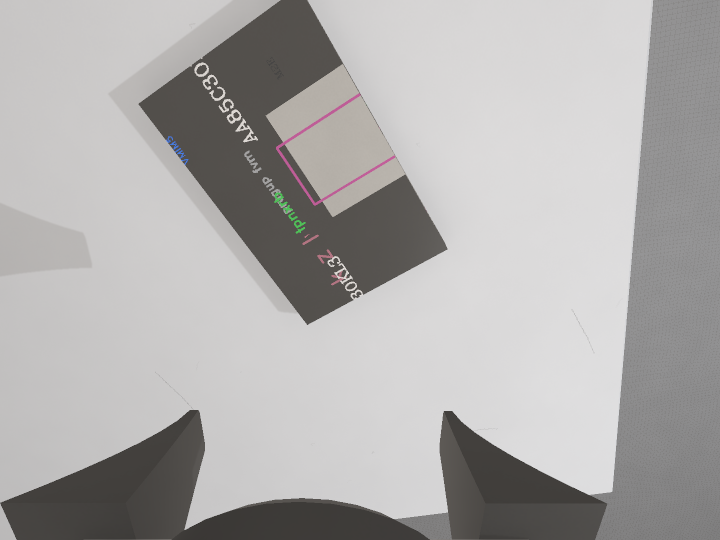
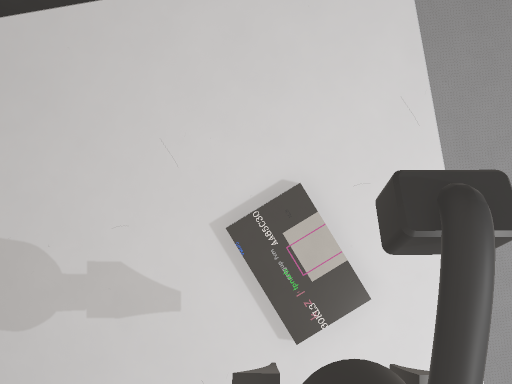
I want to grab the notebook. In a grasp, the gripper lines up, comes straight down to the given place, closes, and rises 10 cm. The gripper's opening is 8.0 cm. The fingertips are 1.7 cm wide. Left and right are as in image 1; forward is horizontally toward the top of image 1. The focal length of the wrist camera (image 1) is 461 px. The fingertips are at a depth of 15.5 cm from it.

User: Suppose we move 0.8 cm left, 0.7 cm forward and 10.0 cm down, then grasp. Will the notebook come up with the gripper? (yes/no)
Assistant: no

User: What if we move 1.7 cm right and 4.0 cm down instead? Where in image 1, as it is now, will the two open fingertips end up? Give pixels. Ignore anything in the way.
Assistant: (272, 357) and (465, 359)

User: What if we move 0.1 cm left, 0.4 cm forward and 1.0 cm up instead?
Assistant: (188, 443) and (444, 444)

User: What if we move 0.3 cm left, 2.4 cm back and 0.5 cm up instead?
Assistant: (198, 491) and (429, 492)

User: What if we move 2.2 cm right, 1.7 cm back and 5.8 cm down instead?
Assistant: (292, 364) and (463, 365)

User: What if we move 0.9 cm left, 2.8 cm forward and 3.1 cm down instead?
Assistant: (192, 309) and (408, 310)

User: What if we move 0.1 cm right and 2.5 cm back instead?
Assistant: (215, 481) and (438, 482)

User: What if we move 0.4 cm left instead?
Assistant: (191, 428) and (430, 429)

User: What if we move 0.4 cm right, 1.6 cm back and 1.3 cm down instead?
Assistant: (229, 434) and (442, 435)
